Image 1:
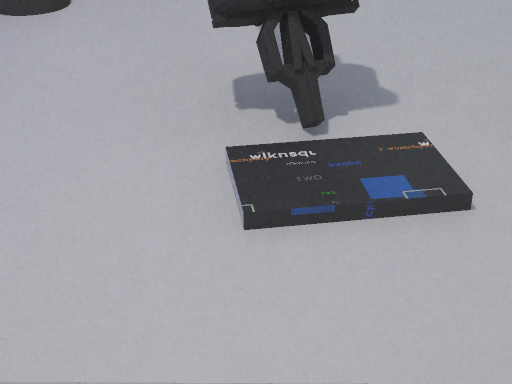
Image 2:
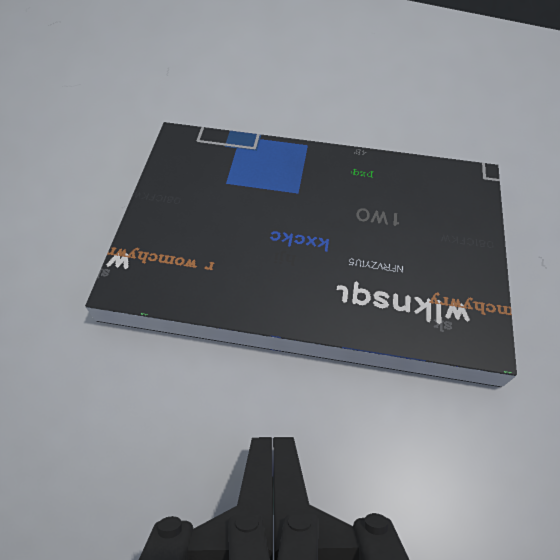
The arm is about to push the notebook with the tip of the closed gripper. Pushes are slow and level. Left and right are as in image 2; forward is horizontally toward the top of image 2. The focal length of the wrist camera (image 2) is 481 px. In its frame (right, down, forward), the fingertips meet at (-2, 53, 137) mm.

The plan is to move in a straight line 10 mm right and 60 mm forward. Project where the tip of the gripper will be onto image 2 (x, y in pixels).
(303, 283)

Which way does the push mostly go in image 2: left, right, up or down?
up

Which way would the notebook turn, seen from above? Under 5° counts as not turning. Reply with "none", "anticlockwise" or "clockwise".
none

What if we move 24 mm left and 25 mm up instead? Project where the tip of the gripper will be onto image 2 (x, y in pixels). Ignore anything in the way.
(170, 445)

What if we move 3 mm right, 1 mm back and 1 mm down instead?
(285, 470)

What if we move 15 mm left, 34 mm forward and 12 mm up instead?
(223, 337)

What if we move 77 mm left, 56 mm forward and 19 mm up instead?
(24, 263)
